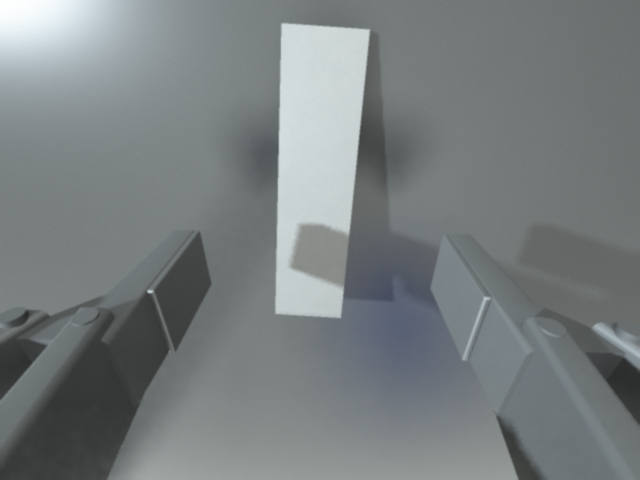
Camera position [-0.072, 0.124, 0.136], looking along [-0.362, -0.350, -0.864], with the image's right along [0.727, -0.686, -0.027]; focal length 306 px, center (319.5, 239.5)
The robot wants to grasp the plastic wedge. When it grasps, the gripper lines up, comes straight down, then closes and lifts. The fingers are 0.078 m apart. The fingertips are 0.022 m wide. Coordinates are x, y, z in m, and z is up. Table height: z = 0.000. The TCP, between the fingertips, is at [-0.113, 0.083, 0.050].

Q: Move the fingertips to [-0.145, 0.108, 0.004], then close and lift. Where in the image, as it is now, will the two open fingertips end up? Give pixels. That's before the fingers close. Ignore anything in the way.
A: [157, 210] and [319, 213]

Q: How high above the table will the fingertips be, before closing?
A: 0.004 m

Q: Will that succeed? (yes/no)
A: no

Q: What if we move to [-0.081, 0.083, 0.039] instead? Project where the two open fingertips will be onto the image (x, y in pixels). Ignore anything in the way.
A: [273, 187] and [510, 190]

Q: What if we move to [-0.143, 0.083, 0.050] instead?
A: [160, 302] and [367, 306]

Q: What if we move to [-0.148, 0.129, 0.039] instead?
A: [54, 217] and [270, 220]

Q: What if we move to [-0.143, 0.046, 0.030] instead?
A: [247, 317] and [412, 321]
